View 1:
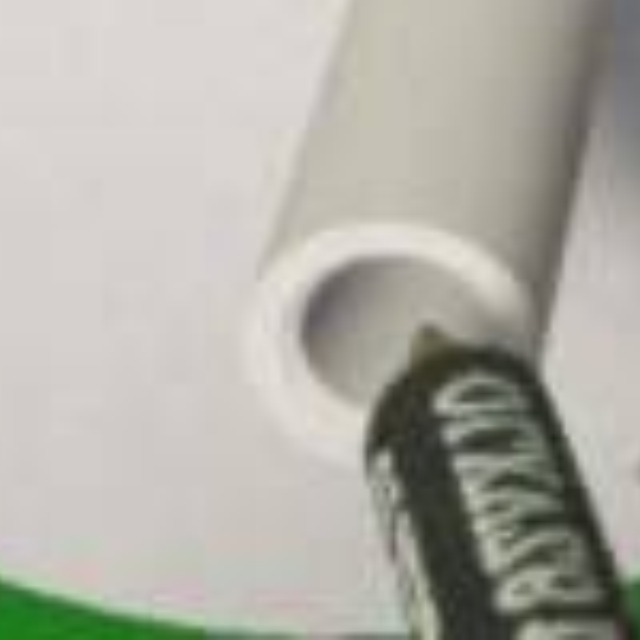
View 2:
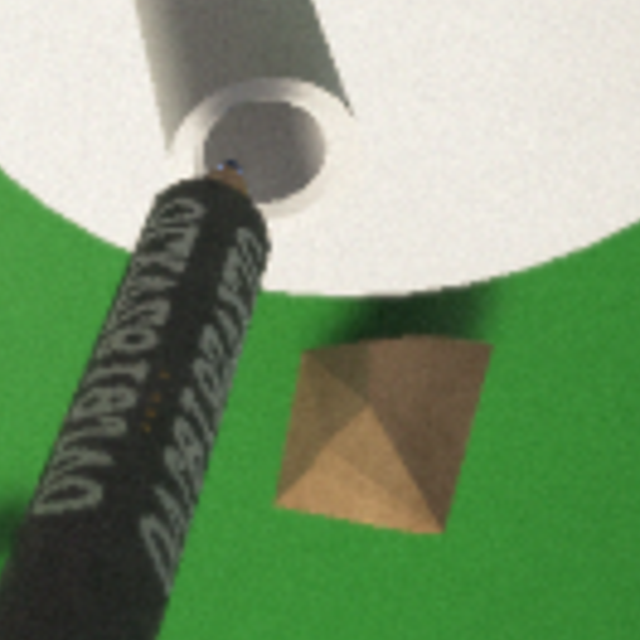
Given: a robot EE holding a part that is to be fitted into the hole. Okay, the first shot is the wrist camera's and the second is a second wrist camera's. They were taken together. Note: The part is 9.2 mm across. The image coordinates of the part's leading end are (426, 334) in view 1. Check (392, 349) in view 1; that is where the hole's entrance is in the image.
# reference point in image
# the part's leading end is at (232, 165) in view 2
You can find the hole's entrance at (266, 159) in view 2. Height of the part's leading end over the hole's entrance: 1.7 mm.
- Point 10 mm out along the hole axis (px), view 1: (356, 486)
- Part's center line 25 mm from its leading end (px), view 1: (509, 587)
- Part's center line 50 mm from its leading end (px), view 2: (90, 571)
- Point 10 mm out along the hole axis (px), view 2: (291, 245)
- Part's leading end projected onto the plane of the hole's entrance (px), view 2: (229, 151)
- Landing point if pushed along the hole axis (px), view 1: (431, 312)

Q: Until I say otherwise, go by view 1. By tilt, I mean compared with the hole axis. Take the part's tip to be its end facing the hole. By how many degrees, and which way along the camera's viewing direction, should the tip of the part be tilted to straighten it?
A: 17° toward the camera

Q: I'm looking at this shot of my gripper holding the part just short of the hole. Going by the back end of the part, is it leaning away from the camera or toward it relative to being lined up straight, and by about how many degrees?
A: Toward the camera, 17°

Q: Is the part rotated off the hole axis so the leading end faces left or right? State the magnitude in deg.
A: Left, 14°

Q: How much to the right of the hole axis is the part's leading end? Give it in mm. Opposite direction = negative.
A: 1.5

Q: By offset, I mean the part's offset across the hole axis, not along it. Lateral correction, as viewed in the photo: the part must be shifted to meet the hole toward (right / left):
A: Left

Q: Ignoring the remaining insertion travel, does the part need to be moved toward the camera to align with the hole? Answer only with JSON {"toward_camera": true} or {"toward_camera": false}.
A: {"toward_camera": false}

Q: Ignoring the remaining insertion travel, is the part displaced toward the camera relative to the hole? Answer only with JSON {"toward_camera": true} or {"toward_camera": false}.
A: {"toward_camera": true}

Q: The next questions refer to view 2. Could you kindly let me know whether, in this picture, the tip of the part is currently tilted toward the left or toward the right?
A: The tip is tilted toward the right.

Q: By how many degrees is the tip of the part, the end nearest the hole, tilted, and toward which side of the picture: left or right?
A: 16° to the right

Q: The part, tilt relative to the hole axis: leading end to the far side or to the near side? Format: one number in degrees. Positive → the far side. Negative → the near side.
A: 15

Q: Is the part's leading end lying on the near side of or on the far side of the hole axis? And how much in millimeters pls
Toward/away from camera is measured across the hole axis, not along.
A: Near side, 1.5 mm

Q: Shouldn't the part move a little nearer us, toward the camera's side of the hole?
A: No
